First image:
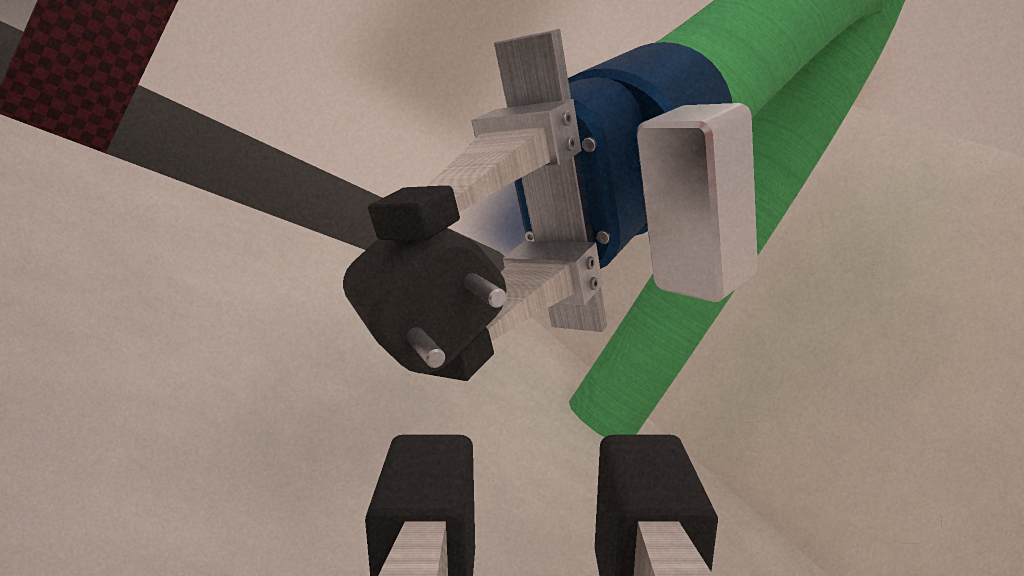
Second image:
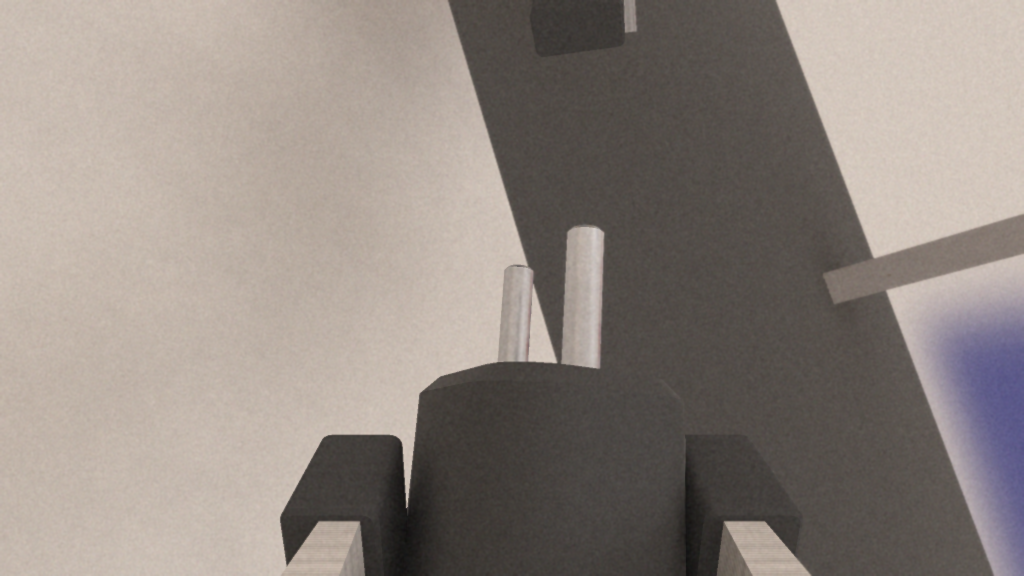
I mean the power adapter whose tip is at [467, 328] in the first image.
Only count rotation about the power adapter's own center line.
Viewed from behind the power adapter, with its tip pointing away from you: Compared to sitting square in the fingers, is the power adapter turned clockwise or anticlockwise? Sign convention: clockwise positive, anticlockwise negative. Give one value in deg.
24

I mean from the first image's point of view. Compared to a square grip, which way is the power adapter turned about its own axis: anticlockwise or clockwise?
anticlockwise

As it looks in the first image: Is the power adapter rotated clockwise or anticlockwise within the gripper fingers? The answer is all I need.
anticlockwise
